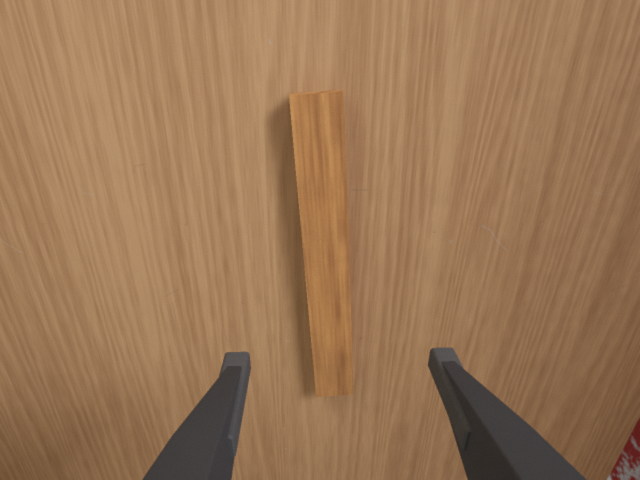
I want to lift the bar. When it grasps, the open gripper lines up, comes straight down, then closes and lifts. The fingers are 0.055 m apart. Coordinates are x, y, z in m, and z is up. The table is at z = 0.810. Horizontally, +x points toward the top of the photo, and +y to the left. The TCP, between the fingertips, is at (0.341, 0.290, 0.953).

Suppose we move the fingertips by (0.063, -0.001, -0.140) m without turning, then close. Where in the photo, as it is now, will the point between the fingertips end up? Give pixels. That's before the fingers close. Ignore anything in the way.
(323, 98)

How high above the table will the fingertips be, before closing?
0.003 m

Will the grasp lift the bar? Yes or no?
Yes

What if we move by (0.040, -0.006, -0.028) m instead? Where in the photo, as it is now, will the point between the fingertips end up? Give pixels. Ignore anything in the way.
(353, 205)

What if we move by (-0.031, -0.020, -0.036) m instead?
(377, 353)

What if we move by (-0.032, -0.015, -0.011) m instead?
(376, 403)

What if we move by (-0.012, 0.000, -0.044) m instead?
(330, 306)

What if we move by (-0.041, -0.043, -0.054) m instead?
(417, 341)

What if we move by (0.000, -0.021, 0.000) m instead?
(408, 356)

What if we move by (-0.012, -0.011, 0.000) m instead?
(374, 385)

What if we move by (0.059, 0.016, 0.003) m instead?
(276, 172)
